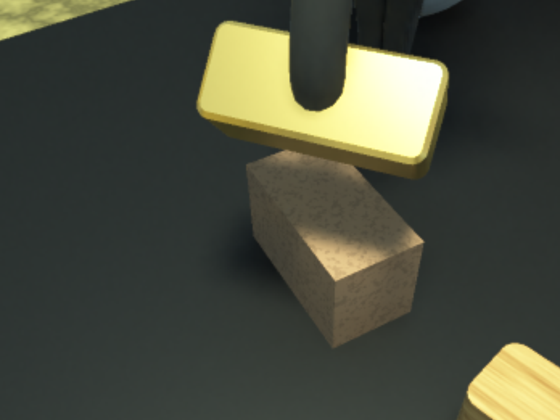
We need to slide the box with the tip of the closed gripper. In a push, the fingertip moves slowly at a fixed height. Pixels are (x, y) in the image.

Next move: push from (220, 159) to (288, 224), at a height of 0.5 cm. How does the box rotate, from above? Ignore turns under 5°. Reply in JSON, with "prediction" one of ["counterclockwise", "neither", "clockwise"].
{"prediction": "neither"}
